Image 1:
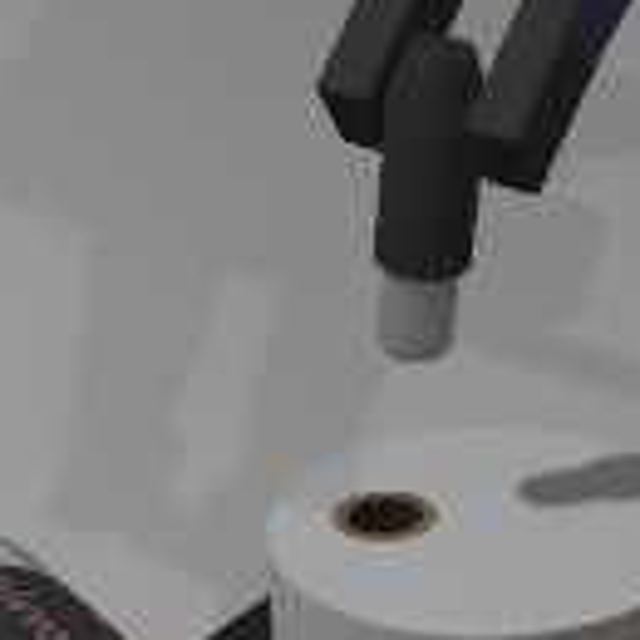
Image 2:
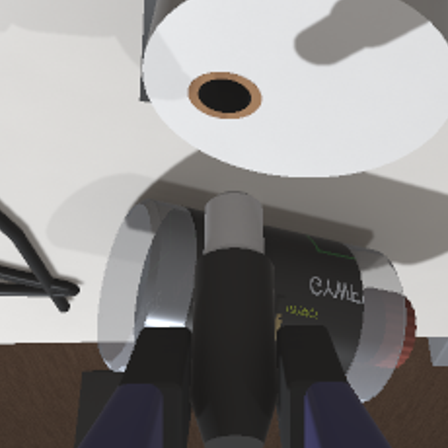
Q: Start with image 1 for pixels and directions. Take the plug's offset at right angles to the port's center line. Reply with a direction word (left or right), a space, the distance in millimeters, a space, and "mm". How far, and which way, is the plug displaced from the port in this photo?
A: right 5 mm
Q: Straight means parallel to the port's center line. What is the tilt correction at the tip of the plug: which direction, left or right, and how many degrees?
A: Right, 6°
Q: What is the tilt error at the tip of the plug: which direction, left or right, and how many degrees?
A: Left, 6°
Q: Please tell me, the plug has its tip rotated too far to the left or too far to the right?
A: Too far to the left.
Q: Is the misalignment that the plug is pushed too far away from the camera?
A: No
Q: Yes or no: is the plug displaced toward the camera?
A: Yes
